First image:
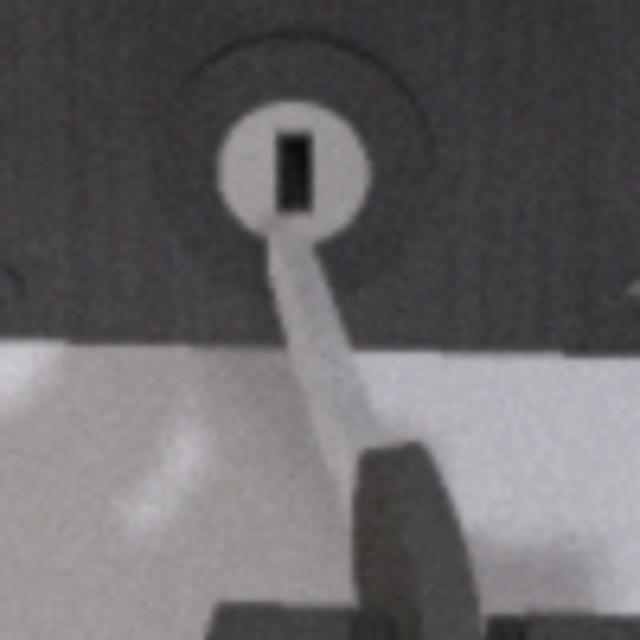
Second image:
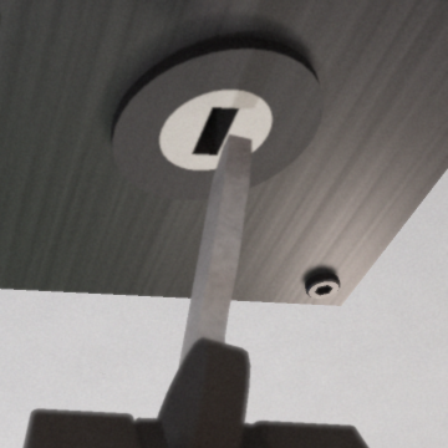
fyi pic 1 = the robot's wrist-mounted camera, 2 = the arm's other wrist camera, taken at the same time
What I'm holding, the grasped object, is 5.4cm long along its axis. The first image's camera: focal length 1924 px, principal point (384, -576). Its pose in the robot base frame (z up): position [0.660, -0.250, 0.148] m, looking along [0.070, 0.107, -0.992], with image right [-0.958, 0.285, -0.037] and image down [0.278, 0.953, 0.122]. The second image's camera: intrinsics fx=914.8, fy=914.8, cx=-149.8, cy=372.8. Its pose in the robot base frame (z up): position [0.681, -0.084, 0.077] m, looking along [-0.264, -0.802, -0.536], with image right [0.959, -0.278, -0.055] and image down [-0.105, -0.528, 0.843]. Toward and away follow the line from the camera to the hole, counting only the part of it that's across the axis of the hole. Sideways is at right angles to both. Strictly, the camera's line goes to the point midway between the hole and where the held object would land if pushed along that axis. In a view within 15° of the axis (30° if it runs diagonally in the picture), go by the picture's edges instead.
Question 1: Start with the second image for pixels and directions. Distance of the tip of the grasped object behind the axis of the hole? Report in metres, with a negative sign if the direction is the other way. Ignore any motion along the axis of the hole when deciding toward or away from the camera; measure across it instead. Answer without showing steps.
-0.003
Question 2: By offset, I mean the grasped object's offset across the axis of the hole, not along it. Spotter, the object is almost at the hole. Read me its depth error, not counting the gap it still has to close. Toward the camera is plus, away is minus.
+3 mm
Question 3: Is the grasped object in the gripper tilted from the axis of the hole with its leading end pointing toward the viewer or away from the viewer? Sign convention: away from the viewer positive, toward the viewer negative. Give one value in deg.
+9
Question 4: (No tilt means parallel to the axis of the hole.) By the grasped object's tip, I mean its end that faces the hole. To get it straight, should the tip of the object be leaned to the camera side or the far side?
Lean it 9° to the camera side.
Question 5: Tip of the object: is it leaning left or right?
Right.
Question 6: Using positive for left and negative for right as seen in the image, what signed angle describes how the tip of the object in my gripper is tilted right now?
-14°
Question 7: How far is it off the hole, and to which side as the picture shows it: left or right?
2 mm to the right
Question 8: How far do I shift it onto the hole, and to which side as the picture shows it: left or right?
2 mm to the left
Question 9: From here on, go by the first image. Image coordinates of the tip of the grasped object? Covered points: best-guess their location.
(282, 249)
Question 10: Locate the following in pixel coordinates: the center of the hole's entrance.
(293, 173)
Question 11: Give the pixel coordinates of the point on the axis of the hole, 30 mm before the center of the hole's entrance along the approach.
(258, 384)
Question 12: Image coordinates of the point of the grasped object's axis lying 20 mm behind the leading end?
(334, 397)
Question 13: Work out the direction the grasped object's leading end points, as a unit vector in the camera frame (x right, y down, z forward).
[-0.24, -0.14, 0.96]
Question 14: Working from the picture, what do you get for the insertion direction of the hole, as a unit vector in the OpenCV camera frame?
[0.04, -0.12, 0.99]
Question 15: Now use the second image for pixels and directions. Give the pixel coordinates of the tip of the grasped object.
(237, 143)
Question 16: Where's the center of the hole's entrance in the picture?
(214, 131)
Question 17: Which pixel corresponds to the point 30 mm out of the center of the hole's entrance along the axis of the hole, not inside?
(259, 329)
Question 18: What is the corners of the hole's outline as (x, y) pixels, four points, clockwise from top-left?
(212, 106), (239, 107), (217, 155), (191, 154)
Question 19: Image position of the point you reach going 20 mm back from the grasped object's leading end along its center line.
(216, 266)
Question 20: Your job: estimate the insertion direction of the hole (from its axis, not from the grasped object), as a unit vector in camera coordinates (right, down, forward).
[0.06, -0.84, 0.54]
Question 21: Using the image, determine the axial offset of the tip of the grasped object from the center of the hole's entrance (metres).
0.006
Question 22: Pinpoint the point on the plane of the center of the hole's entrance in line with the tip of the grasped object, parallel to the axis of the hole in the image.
(228, 108)
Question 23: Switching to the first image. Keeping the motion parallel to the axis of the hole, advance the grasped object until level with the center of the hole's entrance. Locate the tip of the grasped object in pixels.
(288, 212)
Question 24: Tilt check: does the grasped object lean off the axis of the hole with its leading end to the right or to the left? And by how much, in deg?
16° left
